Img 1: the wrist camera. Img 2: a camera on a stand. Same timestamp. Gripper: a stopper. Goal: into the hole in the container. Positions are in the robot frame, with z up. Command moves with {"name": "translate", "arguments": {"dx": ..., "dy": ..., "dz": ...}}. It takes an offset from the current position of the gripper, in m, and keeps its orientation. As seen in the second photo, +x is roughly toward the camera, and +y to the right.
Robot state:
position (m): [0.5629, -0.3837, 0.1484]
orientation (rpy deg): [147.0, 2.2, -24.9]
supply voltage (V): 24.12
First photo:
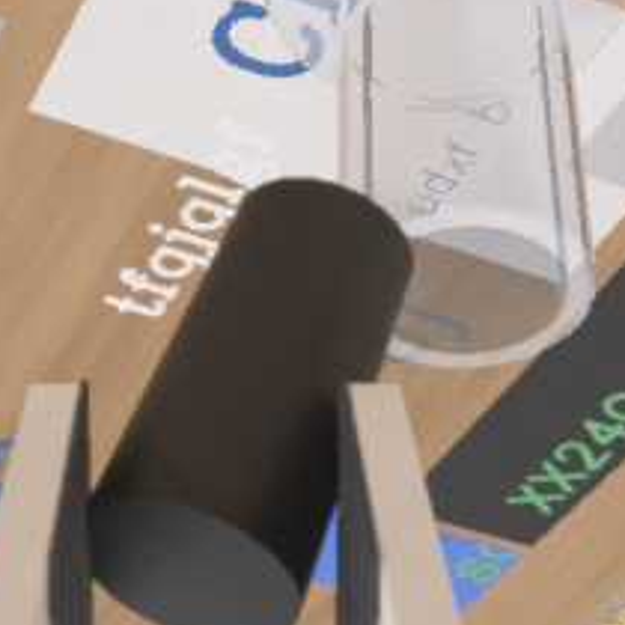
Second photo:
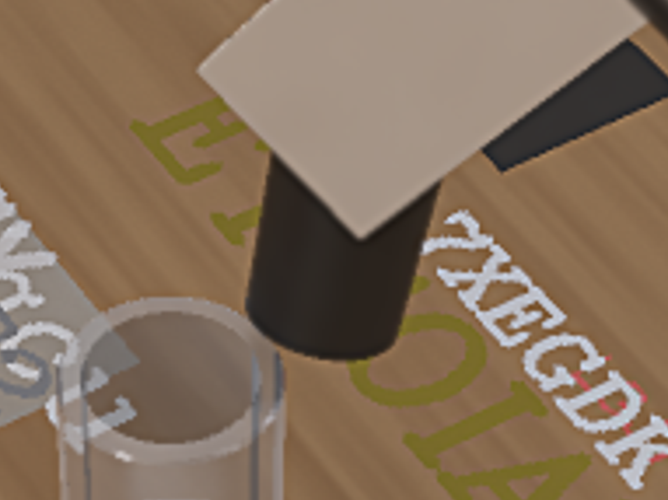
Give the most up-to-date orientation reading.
[147.0, 2.2, -24.9]
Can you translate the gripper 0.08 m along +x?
{"name": "translate", "arguments": {"dx": 0.0800, "dy": 0.0000, "dz": 0.0000}}
